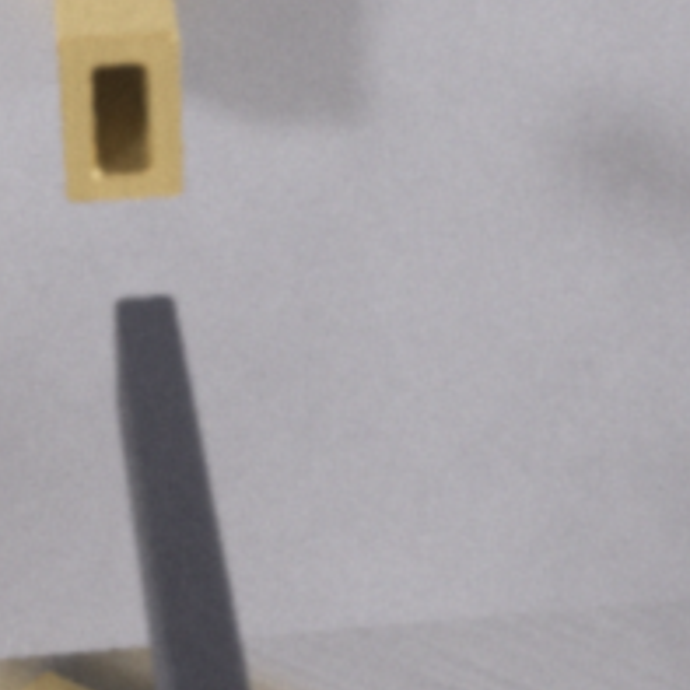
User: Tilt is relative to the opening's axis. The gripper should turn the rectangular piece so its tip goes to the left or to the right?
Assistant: So the tip goes to the right.
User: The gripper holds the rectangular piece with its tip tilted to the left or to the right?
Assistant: The tip is tilted to the left.
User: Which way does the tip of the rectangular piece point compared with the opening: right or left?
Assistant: Left
